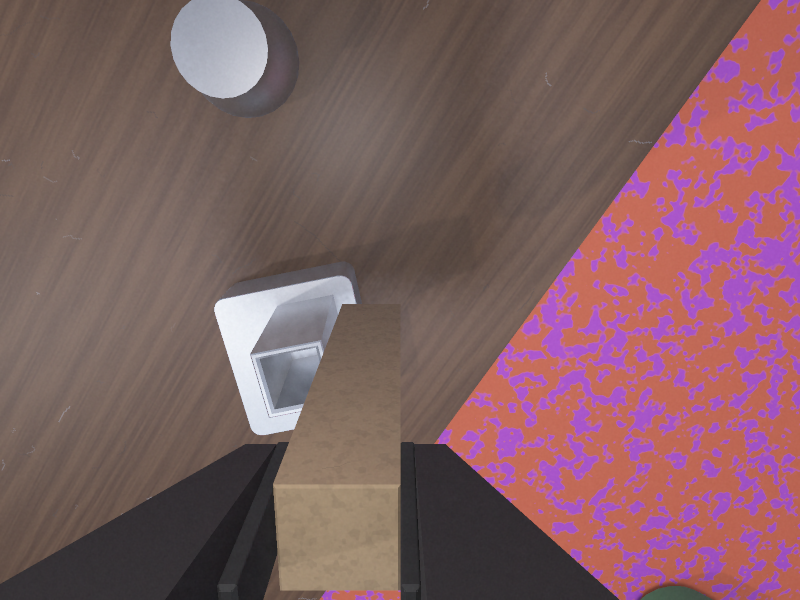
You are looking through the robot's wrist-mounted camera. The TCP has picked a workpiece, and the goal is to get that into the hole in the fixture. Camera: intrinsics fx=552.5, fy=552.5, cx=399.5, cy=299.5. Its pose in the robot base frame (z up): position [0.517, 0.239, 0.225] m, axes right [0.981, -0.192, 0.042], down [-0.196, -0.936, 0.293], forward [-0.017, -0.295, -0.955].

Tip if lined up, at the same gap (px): [292, 387]
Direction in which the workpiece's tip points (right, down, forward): [0.00, -0.26, 0.97]
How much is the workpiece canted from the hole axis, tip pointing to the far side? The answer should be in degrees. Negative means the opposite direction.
2
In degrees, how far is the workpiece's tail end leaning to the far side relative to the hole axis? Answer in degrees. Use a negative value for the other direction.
-2
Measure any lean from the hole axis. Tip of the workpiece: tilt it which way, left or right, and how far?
3° to the left
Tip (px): [371, 331]
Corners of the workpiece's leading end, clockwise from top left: [342, 303], [400, 303], [400, 357], [343, 357]
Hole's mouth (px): [294, 380]
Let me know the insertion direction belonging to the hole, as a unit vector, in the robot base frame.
[0.00, 0.00, -1.00]
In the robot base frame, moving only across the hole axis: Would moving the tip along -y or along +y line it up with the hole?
-y
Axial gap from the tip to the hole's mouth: 4.8 mm
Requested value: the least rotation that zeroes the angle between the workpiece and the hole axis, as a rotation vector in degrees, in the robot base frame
[3, 2, 0]
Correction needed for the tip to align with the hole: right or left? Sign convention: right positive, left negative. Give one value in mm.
-19.5
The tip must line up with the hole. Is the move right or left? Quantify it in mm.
19.5 mm left
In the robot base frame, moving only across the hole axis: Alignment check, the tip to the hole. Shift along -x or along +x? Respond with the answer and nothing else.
-x
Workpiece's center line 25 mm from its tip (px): [366, 362]
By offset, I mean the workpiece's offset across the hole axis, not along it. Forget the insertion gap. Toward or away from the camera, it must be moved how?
Away from the camera
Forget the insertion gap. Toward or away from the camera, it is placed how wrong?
Too much toward the camera
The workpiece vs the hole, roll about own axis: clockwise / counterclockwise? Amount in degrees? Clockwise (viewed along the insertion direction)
11° clockwise
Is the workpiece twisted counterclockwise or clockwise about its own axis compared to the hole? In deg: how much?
11° clockwise
